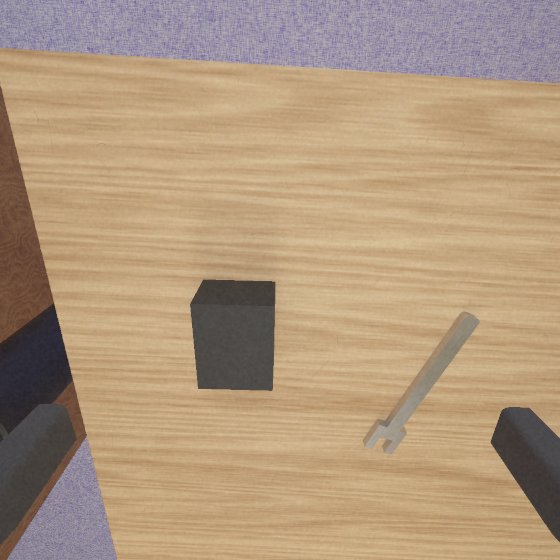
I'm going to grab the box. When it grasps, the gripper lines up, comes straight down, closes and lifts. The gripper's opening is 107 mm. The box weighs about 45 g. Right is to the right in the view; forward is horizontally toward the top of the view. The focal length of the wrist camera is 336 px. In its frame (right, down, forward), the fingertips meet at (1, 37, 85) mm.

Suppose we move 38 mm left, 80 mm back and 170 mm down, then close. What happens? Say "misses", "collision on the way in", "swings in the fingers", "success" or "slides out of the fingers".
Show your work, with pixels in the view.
Open fingertips: (170, 329) and (302, 329)
Their height above the table: 12 mm
Way in: clear.
The fingers overlap it by 30 mm from their tips.
Width at the pads: 57 mm
Once gripped, the pads press on it head-on.
Weight: about 45 g
Center of mass: (237, 334), 2 mm horizontally from the middle of where it's gripped
The pads can hold that.
Answer: success
